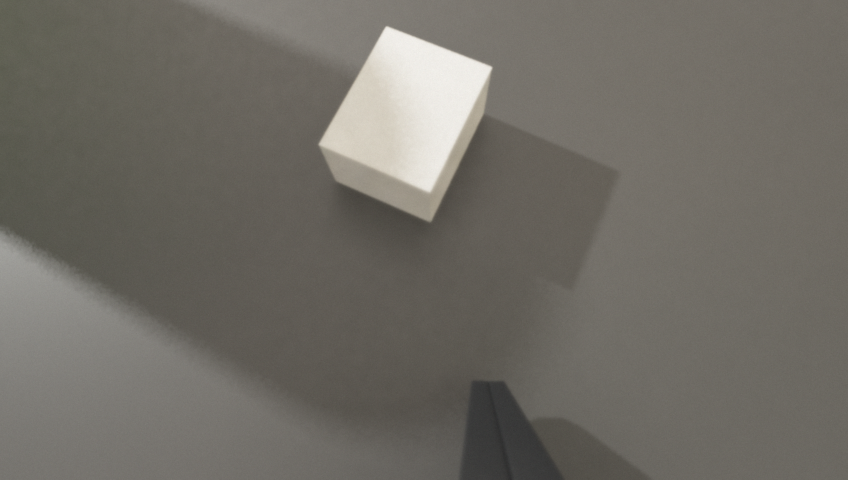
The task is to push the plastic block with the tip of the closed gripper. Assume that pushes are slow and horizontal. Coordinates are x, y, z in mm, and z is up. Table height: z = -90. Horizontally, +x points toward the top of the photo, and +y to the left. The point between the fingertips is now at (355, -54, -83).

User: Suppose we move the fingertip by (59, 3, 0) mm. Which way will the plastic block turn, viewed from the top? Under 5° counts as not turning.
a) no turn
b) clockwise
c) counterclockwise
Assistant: c
